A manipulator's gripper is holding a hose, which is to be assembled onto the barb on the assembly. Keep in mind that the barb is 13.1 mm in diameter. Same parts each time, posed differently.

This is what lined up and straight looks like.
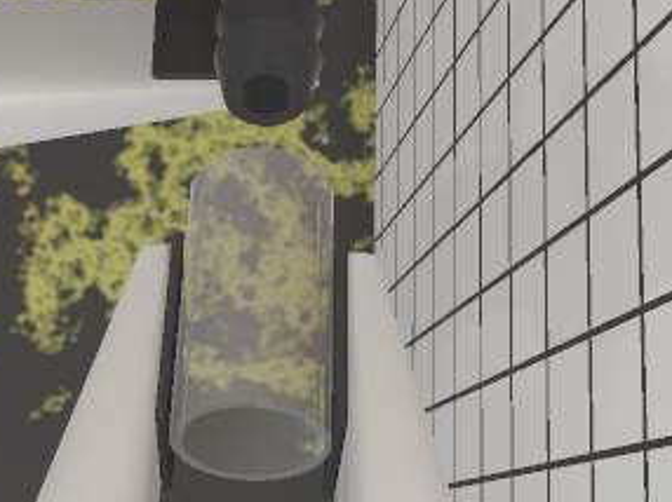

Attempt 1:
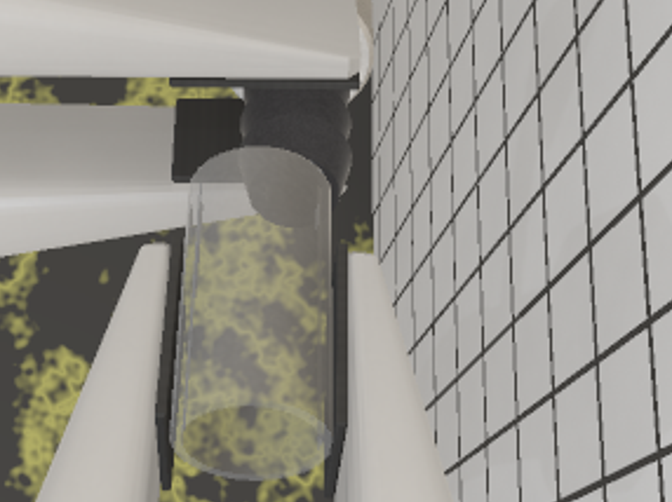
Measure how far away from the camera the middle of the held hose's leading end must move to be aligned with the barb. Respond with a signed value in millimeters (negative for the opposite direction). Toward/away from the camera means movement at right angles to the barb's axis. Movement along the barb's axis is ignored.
0.9
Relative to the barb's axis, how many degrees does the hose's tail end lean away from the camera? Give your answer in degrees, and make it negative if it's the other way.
7.5
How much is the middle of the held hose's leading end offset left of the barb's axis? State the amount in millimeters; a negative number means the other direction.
3.8
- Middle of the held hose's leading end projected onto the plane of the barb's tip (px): (260, 187)
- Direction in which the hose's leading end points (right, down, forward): [0.05, -0.84, 0.54]
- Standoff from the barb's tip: 1.2 mm

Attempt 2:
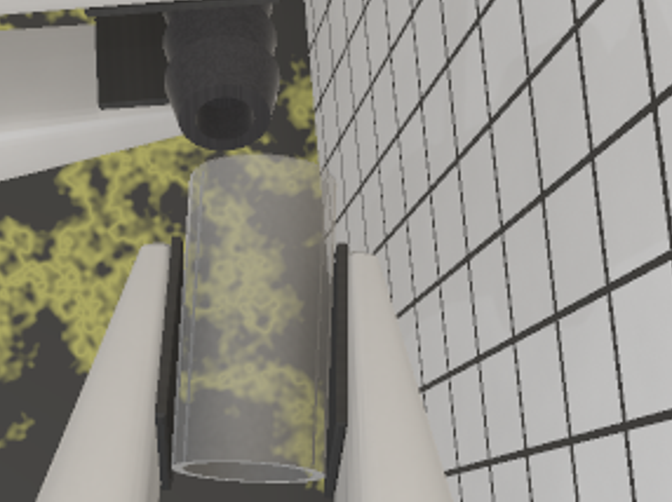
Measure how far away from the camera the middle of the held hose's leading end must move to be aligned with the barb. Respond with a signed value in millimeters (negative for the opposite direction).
-2.1
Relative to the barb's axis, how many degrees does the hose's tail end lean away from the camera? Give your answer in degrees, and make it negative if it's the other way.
20.0
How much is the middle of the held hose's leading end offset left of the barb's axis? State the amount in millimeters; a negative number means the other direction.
-3.7
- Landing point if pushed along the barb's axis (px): (259, 129)
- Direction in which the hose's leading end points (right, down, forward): [0.06, -0.98, 0.21]
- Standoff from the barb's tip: 7.6 mm

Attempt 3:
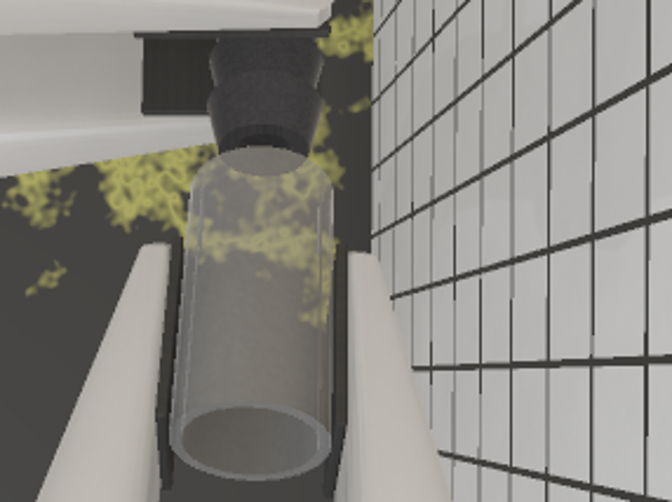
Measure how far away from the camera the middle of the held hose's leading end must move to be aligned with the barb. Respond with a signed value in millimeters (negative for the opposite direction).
-1.5
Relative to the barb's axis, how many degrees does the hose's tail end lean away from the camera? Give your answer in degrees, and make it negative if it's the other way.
-8.3
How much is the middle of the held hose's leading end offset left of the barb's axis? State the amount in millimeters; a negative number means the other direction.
0.1
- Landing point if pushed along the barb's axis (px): (262, 158)
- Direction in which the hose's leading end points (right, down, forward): [0.06, -0.84, 0.53]
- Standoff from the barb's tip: 4.7 mm

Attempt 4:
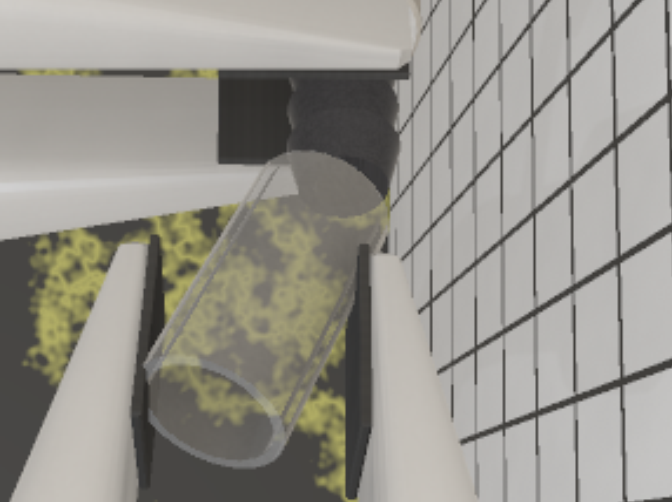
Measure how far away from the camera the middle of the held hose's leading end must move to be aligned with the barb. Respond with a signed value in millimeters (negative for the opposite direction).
0.0
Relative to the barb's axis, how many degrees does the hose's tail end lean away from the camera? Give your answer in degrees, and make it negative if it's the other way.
-7.8
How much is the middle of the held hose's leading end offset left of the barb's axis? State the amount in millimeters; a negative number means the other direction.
2.4
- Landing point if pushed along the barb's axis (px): (321, 188)
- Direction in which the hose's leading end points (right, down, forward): [0.40, -0.71, 0.58]
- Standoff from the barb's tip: 2.9 mm

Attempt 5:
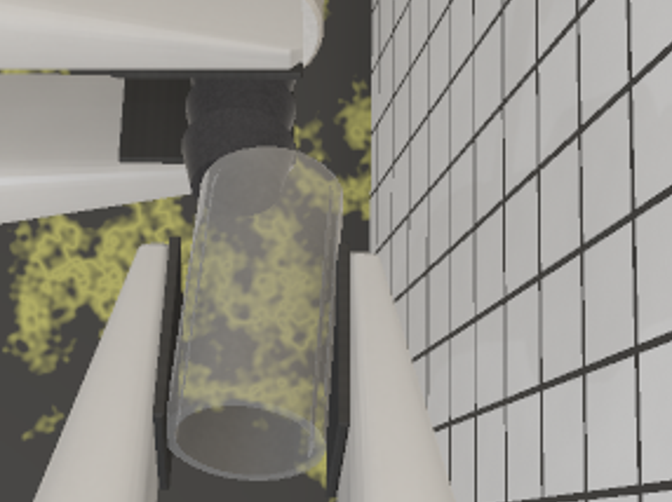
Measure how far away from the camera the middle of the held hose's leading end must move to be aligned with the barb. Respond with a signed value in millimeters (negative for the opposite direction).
1.1
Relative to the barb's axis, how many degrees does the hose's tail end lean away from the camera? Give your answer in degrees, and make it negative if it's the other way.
-0.1
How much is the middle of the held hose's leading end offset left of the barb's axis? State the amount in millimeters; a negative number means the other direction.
-4.1
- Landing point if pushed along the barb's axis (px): (272, 182)
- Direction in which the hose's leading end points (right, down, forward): [0.11, -0.84, 0.53]
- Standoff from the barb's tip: 1.7 mm

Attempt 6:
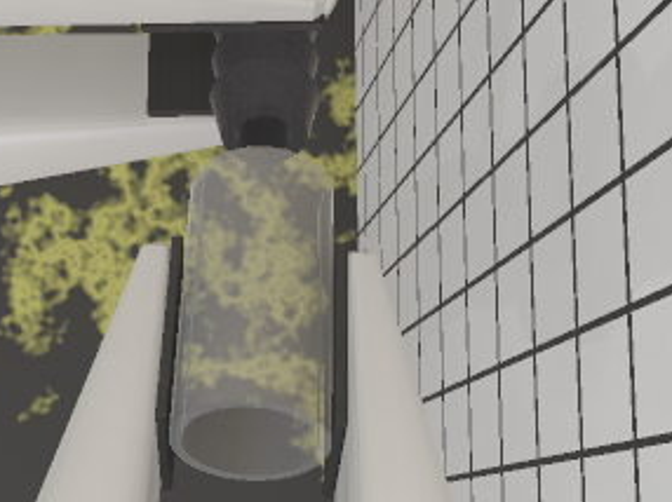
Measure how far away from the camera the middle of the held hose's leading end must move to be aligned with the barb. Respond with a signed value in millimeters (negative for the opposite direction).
2.9
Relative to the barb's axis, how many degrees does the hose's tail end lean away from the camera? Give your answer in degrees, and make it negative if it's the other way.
-0.7
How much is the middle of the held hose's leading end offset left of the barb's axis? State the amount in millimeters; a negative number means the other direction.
0.2
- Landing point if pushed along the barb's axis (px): (262, 118)
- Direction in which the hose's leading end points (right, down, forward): [0.06, -0.84, 0.53]
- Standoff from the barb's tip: 11.5 mm

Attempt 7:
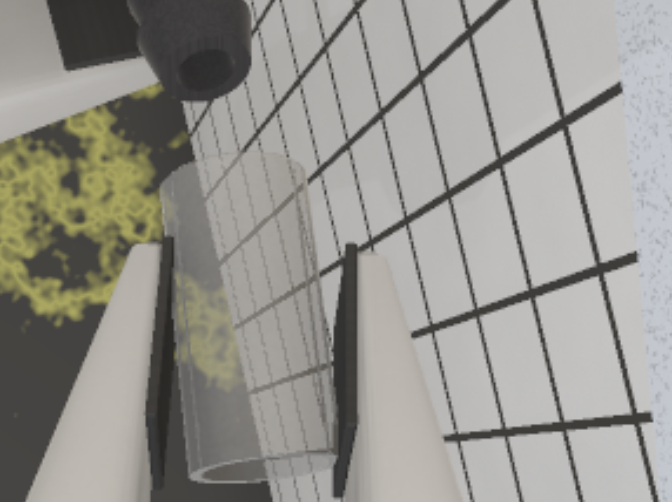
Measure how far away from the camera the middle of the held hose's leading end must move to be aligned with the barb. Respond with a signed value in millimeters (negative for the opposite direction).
-4.6
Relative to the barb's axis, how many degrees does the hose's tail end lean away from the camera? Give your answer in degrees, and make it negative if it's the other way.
12.2
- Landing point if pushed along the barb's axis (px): (209, 97)
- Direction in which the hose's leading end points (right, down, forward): [-0.10, -0.97, 0.24]
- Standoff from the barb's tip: 12.0 mm
